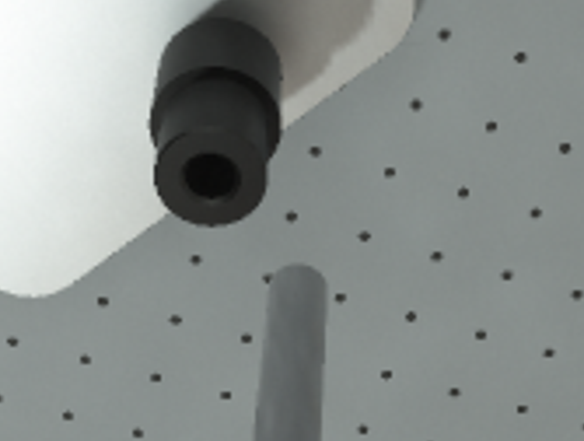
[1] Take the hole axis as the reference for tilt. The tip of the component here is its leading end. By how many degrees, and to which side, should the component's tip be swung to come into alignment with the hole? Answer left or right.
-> 3 degrees, left
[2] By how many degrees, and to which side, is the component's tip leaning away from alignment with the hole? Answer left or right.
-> 3 degrees, right
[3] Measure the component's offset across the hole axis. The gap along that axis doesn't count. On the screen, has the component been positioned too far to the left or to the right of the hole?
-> It has been positioned too far to the right.
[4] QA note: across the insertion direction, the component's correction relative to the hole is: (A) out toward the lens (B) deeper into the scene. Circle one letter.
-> B
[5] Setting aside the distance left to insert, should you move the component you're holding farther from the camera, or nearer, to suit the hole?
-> Farther
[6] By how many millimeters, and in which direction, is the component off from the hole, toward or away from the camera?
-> 6.1 mm toward the camera
